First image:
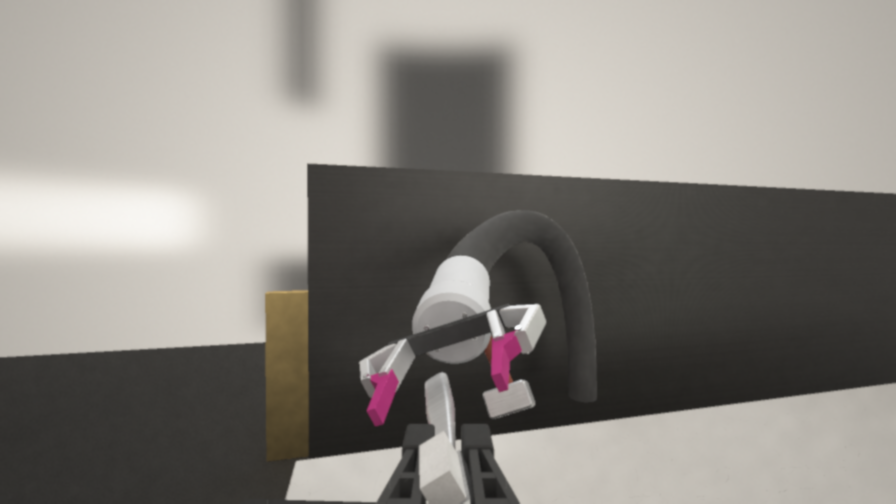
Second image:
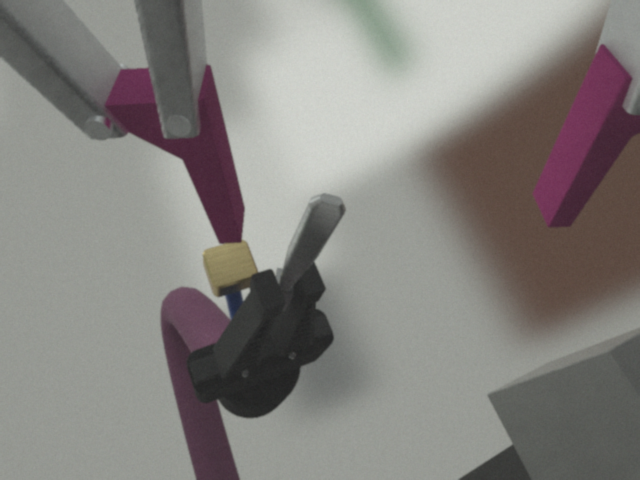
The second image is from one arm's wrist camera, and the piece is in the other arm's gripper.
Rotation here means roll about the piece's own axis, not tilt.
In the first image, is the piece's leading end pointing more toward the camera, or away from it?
Away
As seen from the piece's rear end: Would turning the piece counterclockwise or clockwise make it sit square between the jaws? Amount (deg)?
Clockwise, 30 degrees
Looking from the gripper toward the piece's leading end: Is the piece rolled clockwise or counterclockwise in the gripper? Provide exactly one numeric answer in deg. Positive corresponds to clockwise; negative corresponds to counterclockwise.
-30
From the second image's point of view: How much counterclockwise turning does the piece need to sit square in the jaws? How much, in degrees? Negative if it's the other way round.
30
